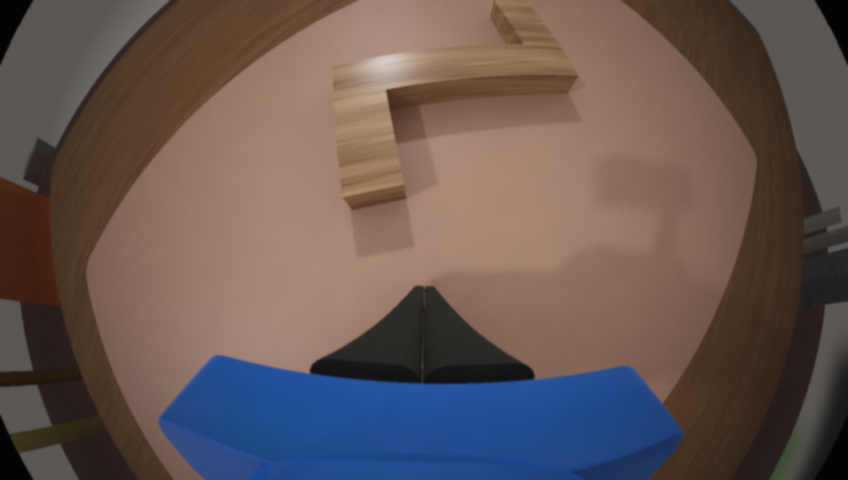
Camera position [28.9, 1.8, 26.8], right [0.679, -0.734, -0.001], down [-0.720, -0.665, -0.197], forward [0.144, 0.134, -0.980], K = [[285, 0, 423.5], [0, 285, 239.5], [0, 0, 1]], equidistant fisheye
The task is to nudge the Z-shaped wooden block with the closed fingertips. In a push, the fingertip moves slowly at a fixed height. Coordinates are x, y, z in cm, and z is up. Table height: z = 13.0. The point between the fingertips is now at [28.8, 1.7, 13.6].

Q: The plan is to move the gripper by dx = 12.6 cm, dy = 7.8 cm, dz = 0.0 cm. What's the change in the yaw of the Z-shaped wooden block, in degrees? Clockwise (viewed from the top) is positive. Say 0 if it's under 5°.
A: 0
